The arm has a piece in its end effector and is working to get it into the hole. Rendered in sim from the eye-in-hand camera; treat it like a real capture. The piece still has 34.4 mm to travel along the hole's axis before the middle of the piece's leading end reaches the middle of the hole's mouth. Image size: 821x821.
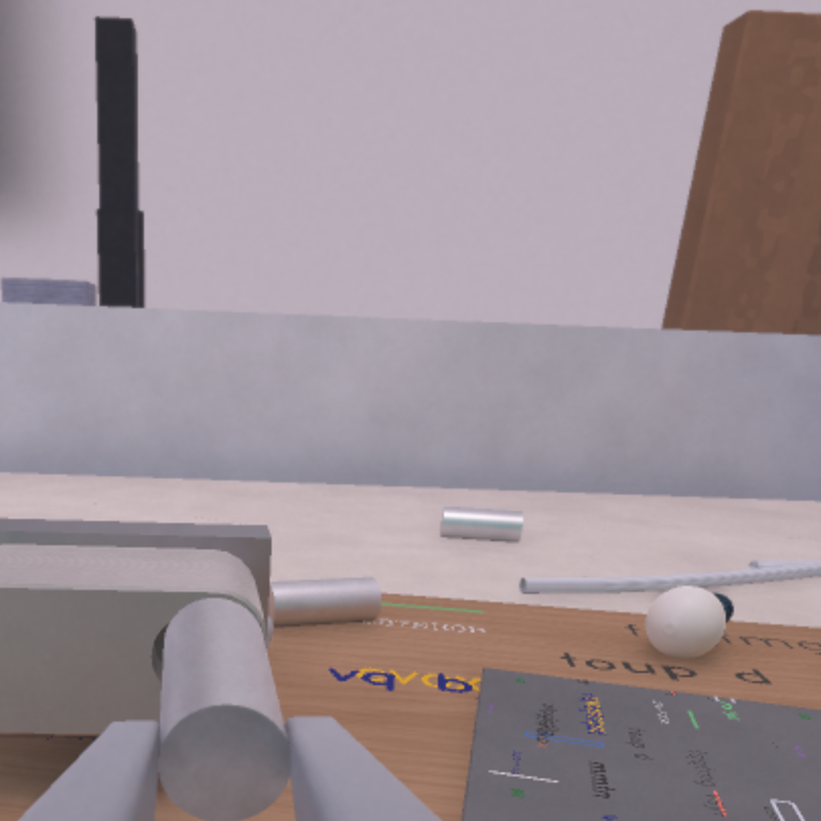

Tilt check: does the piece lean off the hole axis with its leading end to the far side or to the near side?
near side

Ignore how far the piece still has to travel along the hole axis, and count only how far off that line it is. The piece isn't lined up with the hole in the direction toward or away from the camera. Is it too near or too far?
Too near

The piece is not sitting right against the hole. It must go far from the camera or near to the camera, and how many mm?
Far from the camera, by 13.9 mm.

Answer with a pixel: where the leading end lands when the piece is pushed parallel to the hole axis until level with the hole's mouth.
(210, 590)

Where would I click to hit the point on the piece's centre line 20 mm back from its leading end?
(218, 696)

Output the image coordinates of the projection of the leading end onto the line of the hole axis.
(197, 725)

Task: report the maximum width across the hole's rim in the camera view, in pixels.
91

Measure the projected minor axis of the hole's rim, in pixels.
85

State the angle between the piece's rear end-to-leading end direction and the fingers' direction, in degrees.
3

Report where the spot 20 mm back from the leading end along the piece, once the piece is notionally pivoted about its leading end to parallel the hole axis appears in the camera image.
(216, 691)

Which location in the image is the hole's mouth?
(196, 657)

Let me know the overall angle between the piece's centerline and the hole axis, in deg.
2
